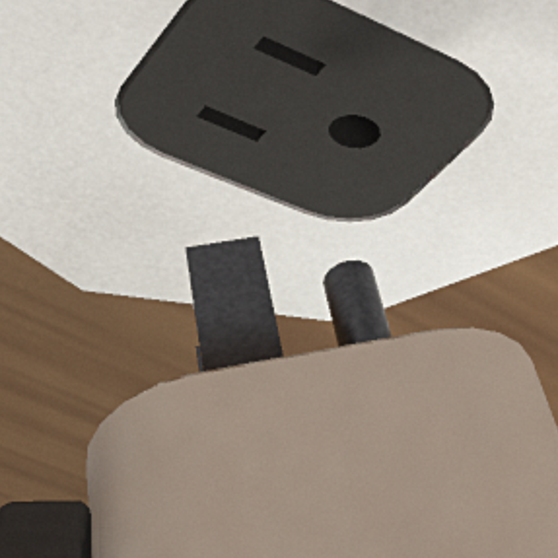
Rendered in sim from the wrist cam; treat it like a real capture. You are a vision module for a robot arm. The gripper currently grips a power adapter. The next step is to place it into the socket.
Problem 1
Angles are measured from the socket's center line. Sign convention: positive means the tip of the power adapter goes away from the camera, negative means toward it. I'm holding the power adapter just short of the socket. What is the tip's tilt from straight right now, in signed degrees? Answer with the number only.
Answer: 12
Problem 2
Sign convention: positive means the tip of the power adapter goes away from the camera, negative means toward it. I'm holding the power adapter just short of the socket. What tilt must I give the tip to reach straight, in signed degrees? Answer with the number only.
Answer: -12
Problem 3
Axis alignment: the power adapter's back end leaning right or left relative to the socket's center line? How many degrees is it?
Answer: Right, 15°
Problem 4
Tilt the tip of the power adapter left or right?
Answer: Right
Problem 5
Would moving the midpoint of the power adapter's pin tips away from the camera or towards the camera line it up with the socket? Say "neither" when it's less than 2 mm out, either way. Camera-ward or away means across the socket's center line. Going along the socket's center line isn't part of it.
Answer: neither
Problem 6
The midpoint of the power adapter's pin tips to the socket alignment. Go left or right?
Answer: Left
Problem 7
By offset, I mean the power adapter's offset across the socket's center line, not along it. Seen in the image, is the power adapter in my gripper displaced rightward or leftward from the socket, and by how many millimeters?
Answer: Rightward, 0.7 mm
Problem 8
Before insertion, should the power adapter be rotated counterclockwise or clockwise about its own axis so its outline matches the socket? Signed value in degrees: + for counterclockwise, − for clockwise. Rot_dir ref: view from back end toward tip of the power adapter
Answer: -30
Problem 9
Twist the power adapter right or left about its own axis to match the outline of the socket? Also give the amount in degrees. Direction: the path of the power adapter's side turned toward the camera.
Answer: Right, 30°
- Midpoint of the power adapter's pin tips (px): (283,285)
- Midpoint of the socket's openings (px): (304,110)
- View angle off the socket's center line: 50°
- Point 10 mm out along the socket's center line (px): (292,187)
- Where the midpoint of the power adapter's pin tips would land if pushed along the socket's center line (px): (312,101)
